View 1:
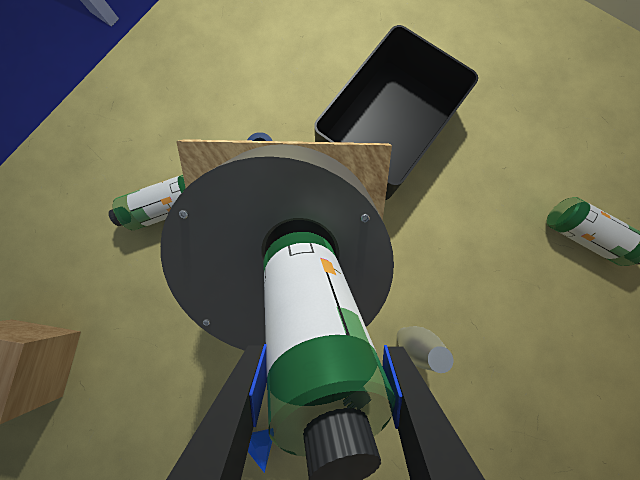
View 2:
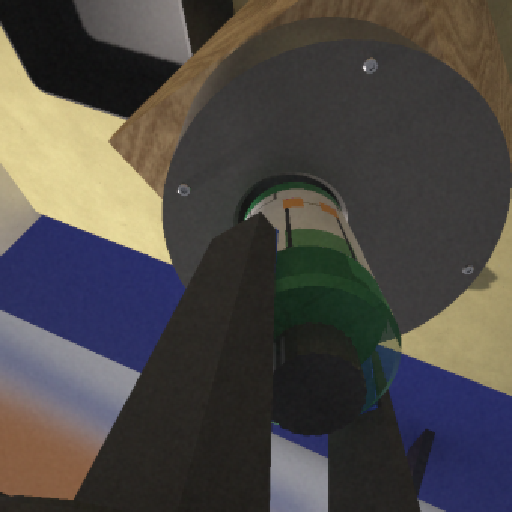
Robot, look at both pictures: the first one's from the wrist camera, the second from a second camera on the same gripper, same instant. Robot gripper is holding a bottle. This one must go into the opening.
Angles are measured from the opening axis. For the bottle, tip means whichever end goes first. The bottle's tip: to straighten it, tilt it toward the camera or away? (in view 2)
Toward, by 13.0°.
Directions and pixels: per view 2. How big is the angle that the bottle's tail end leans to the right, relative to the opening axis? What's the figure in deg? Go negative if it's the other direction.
-0.5
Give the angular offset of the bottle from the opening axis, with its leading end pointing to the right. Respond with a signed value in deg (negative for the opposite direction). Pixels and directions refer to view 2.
0.5
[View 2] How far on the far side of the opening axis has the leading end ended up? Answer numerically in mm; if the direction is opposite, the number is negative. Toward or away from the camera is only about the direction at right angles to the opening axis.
-0.4
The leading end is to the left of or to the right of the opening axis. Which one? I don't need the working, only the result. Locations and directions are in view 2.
Right
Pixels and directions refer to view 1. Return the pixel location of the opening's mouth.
(300, 254)
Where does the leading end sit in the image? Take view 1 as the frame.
(299, 260)
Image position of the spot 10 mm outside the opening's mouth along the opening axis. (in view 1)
(298, 262)
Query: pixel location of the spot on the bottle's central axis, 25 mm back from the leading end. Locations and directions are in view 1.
(305, 287)
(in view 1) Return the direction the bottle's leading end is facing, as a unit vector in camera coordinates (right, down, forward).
[-0.19, -0.51, 0.84]
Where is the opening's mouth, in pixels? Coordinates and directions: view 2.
(291, 226)
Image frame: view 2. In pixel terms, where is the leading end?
(294, 232)
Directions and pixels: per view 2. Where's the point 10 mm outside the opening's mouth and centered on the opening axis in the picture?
(293, 238)
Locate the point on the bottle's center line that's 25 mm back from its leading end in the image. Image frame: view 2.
(297, 254)
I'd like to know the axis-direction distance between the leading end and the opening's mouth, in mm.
6.1
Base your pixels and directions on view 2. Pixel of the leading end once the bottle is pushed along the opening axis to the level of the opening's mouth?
(293, 225)
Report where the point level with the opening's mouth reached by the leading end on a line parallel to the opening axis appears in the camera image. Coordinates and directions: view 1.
(300, 255)
